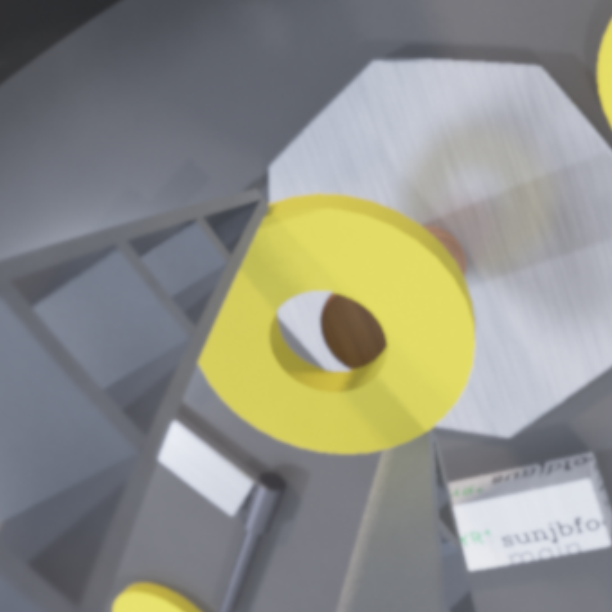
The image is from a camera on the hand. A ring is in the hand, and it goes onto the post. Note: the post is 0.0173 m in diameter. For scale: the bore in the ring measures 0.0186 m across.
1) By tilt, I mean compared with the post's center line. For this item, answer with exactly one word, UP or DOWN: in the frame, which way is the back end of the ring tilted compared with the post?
DOWN

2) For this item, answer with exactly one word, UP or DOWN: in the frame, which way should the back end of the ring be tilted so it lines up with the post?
UP

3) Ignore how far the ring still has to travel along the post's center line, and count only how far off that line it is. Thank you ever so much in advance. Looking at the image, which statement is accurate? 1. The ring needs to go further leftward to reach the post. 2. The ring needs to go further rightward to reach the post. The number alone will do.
2

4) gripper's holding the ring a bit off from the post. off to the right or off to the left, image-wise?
to the left

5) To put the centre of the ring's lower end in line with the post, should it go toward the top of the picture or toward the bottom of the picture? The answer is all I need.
Down

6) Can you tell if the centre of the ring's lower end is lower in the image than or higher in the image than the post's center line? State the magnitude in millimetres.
Higher, 4 mm

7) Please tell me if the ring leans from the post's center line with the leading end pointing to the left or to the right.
Left

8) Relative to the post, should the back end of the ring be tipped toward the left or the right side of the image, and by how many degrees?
Toward the left side, 10.2 degrees

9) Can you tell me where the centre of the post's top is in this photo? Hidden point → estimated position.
(363, 332)

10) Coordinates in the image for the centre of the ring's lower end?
(334, 323)

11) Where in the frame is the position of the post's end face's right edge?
(403, 335)

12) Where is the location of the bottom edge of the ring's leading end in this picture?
(348, 431)

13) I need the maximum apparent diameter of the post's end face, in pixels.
85 px

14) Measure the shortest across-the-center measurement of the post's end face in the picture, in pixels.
74 px

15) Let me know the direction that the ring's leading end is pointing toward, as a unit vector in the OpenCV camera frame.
[0.02, -0.58, 0.81]

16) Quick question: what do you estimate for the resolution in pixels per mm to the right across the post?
5.6

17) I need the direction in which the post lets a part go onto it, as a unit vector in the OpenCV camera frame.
[0.20, -0.39, 0.90]

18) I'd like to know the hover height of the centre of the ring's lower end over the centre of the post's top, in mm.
7 mm
